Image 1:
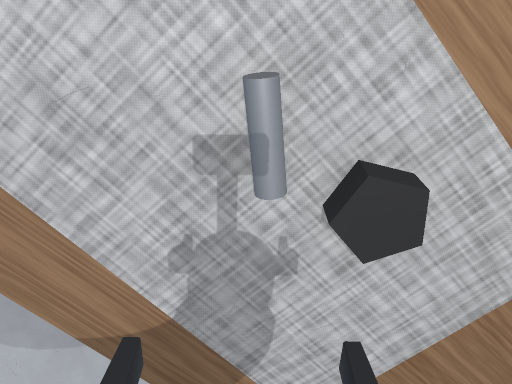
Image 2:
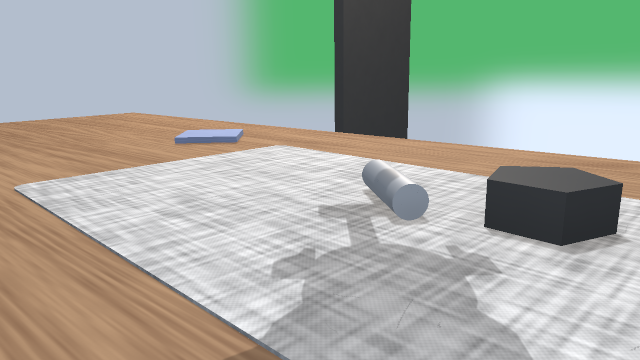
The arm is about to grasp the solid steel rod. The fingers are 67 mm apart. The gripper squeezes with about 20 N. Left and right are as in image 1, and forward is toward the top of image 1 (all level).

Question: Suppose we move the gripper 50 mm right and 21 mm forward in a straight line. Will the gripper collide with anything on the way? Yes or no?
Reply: No
